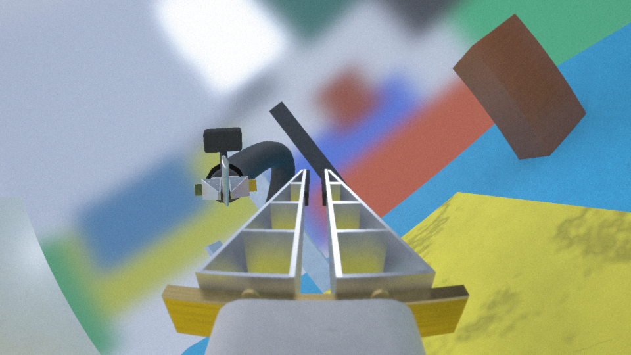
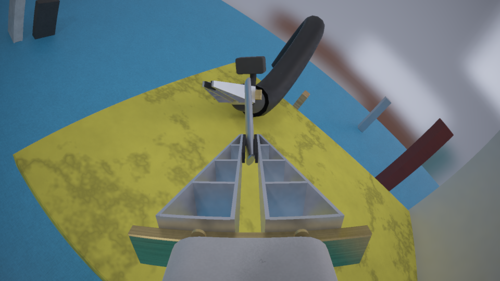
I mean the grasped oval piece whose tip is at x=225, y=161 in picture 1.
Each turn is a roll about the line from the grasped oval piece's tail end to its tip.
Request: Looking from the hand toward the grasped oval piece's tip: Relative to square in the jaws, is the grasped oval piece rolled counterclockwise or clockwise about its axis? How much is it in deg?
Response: Clockwise, 14°

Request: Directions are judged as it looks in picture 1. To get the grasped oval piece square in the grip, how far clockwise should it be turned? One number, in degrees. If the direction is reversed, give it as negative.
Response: 14
